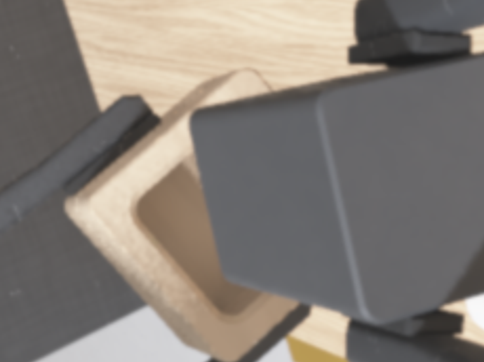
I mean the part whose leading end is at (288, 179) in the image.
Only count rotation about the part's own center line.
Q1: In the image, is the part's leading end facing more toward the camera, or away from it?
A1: Away

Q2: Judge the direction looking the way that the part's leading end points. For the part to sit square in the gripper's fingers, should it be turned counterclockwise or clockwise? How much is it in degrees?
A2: 15° clockwise

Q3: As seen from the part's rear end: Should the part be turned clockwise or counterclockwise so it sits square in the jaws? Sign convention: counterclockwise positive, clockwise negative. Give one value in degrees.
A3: -15

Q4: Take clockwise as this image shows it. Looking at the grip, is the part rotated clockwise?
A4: No

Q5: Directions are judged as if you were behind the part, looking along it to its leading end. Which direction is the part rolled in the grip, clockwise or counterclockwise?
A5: Counterclockwise
